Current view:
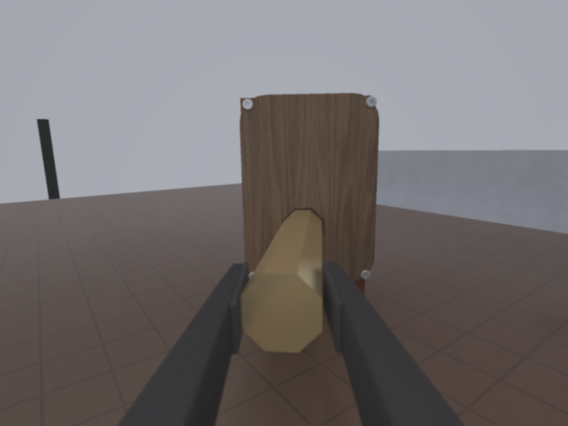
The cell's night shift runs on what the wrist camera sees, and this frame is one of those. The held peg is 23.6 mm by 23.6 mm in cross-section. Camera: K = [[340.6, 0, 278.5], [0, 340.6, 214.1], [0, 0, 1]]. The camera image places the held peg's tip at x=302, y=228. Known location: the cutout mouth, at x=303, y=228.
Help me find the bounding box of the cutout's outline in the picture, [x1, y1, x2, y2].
[281, 208, 324, 249]

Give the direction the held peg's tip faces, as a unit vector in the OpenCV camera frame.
[0.12, -0.16, 0.98]

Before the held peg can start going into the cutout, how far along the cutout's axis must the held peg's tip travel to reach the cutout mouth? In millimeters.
Unclear from nearly end-on: roughly 0 to 17 mm. A look from the side would help.

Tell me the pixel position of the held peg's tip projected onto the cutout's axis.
x=303, y=230

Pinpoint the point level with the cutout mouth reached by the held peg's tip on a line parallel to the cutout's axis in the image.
x=302, y=227

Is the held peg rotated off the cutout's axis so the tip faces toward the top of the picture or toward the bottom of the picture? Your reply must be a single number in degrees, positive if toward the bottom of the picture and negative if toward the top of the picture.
+2
